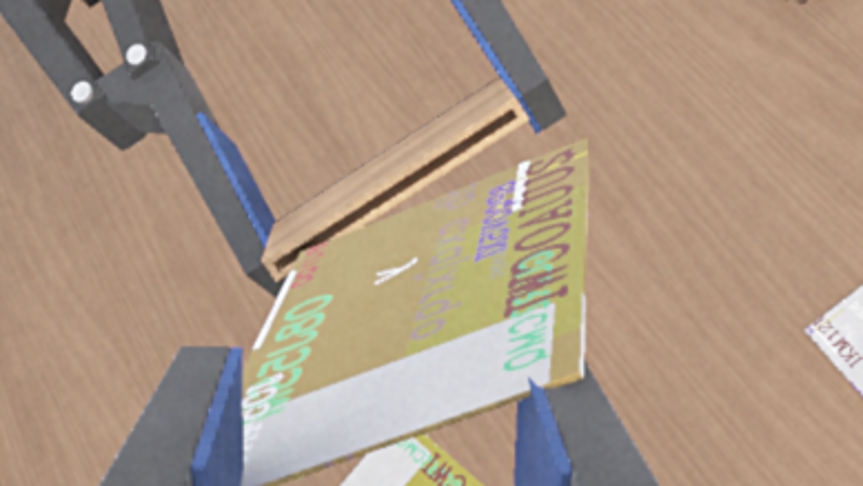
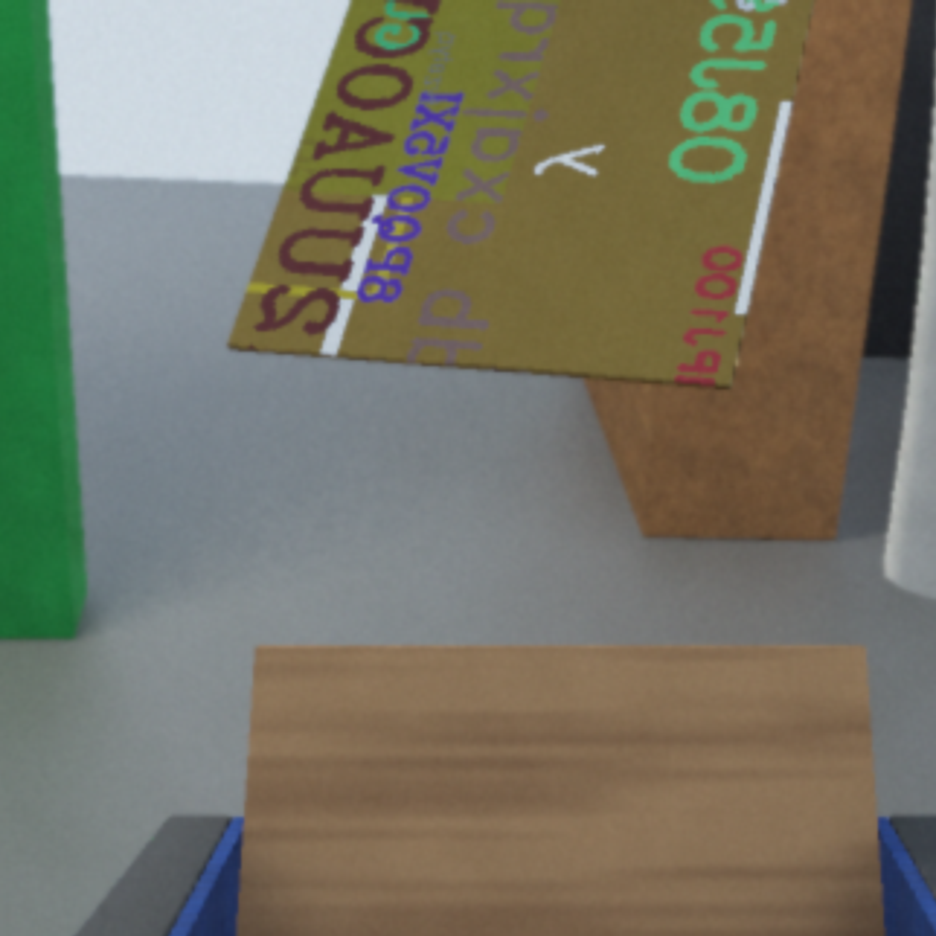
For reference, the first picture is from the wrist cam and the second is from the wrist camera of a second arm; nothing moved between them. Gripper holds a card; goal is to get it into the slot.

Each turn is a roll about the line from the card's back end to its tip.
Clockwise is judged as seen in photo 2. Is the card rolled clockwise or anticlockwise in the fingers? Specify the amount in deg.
26° clockwise
